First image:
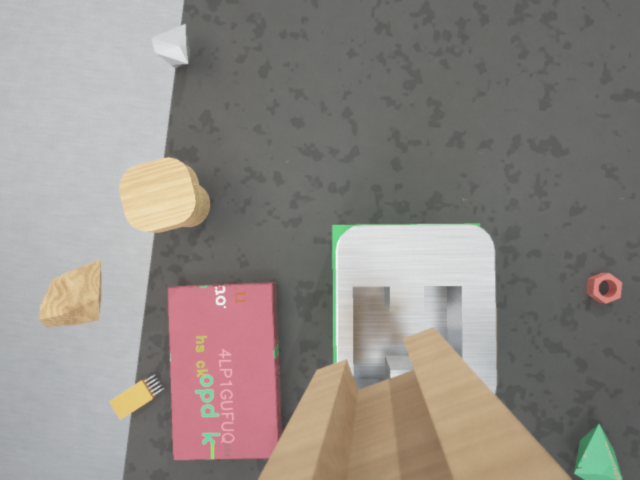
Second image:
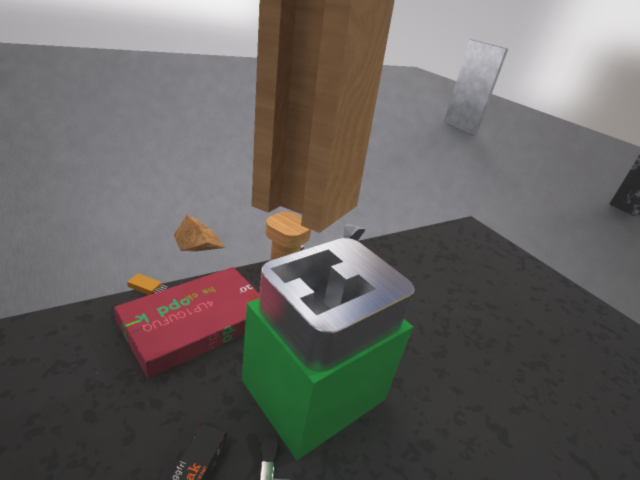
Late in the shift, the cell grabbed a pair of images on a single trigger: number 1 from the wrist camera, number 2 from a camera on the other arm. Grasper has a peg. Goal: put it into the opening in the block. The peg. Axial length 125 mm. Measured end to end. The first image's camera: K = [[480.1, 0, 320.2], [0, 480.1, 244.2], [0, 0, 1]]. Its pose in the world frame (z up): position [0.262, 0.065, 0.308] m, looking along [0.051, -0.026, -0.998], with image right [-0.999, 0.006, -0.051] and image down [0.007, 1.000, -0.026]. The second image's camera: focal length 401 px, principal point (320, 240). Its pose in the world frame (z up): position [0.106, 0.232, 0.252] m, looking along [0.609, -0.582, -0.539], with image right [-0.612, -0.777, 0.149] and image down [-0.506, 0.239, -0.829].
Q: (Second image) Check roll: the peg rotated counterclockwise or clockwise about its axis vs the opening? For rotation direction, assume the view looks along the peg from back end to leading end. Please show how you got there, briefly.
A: Across its leading end, its midline runs from (275, 194) to (339, 218)
Matched to the opening, that would run from (284, 191) to (330, 222)
So it's rolled about 21° counterclockwise
Answer: Counterclockwise

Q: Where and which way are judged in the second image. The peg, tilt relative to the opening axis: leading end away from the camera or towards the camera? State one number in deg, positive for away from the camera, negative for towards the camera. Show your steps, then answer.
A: If it were straight, the peg would be seen about 62° from end-on
It's seen about 65° from end-on
Its back end leans 65 - 62 = 3° away from the camera, so its leading end points towards the camera
Answer: -3

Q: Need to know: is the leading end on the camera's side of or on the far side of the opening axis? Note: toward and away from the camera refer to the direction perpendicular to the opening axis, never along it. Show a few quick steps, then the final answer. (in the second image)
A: The second image: leading end at (306, 206), opening at (323, 278)
The first image: leading end at (397, 408), opening at (407, 340)
Let g be the gap along the axis, d the offset away from the second image's camera, and s the offset to the right in the second image
s ≈ -16.0 mm
In the second image it looks 35.0 mm out along the axis: 0.79 g + 0.61 d + 0.03 s = 35.0
In the first image it looks 14.9 mm out along the axis: 0.21 g - 0.96 d - 0.18 s = 14.9
Solving: g = 46.7 mm, d = -2.3 mm
Answer: Camera's side

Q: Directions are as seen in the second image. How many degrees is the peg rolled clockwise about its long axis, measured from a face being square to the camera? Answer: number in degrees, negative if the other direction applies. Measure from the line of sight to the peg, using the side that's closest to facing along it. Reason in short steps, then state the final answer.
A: Across its leading end, its midline runs from (275, 194) to (339, 218)
Square to the camera, that would run from (267, 201) to (344, 210)
So it's rolled about 29° clockwise
Answer: 29

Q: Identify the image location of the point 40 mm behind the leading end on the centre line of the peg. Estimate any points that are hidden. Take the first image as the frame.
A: (405, 460)

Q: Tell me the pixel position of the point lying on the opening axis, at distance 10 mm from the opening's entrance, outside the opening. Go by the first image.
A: (410, 345)

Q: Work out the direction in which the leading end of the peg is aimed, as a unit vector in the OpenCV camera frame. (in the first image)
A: [0.11, 0.04, 0.99]

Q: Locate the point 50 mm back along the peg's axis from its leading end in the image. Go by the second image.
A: (317, 107)

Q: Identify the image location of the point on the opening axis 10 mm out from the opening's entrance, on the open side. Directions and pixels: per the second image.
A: (325, 265)

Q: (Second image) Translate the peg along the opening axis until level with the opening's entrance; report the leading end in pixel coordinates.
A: (295, 276)

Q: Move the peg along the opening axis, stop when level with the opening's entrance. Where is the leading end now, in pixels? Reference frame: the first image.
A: (385, 372)
